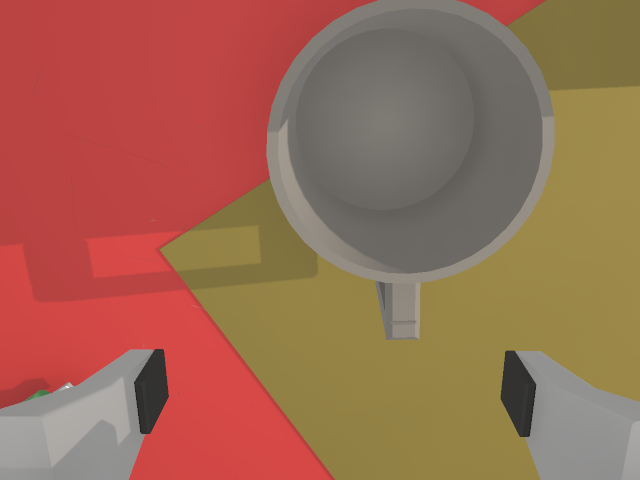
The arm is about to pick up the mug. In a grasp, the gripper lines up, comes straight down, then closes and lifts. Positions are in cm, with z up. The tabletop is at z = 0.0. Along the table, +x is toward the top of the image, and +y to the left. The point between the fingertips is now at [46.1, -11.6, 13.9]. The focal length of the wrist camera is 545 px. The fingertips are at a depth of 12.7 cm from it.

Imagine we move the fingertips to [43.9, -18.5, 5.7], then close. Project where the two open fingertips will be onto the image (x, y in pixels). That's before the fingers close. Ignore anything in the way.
[410, 313] and [614, 313]

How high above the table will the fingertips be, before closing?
5.7 cm

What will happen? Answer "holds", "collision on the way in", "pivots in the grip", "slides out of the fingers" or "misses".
collision on the way in

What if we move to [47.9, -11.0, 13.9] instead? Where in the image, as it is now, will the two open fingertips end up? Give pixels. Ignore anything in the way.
[133, 302] and [482, 303]

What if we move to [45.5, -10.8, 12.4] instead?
[156, 364] and [453, 365]

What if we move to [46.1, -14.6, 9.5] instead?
[305, 298] and [559, 298]

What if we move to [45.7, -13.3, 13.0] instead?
[245, 369] and [556, 371]

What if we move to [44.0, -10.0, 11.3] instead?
[143, 386] and [411, 388]

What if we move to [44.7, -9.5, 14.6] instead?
[73, 442] and [414, 445]

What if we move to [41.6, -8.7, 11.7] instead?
[105, 463] and [366, 466]
